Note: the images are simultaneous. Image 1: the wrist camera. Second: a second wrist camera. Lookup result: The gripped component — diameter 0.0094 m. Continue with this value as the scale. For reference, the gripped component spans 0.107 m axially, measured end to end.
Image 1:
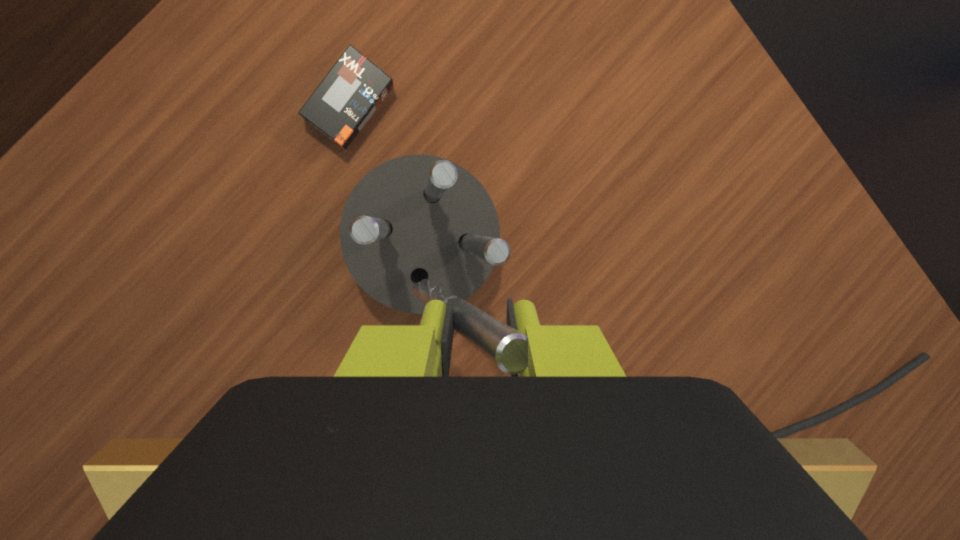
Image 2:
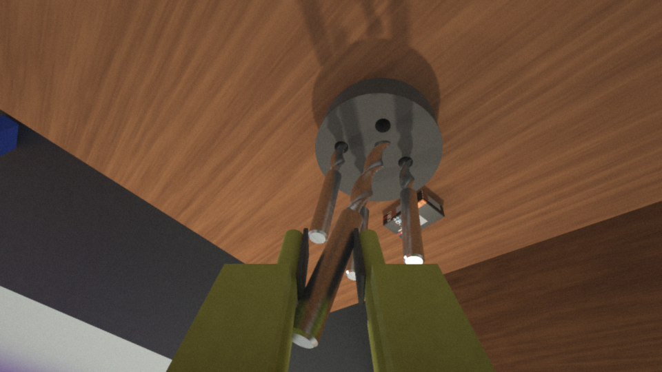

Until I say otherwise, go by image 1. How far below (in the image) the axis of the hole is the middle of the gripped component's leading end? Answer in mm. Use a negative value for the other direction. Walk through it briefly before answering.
Leading end at [420, 286], hole at [419, 276]
Gap along the axis ≈ 25.4 mm
Pushed straight in, it lands at [419, 279]
Its miss has a component of 2.5 px toward the bottom of the picture
Scale that way ≈ 1.84 px/mm
Offset = 2.5 / 1.84 = 1.4 mm
=> 1.4

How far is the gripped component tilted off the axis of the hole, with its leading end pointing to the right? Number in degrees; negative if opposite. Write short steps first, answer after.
Leading end at [420, 286]
50 mm back along its center line: [447, 306]
If it were straight, that would be at [422, 308]
The difference has a component of 25.8 px to the right
At about 2.84 px/mm, that's 25.8 / 2.84 = 9.1 mm
Its tail end leans asin(9.1 / 50) = 10° that way, so its leading end points to the left
=> -10

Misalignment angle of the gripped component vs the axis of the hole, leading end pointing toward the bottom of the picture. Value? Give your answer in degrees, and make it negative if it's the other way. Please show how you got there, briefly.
Leading end at [420, 286]
50 mm back along its center line: [447, 306]
If it were straight, that would be at [422, 308]
The difference has a component of 0.5 px toward the top of the picture
At about 2.78 px/mm, that's 0.5 / 2.78 = 0.2 mm
Its tail end leans asin(0.2 / 50) = 0° that way
=> 0
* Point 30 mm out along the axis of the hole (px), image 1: [420, 285]
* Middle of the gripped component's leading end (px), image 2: [382, 144]
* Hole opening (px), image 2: [382, 125]
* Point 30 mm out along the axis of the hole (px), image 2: [381, 150]
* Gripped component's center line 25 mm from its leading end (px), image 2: [372, 168]
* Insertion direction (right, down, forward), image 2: [0.16, -0.62, 0.77]
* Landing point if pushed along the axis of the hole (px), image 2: [383, 123]

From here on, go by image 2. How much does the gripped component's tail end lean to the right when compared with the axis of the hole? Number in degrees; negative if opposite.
-10

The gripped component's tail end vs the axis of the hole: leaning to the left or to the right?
Left
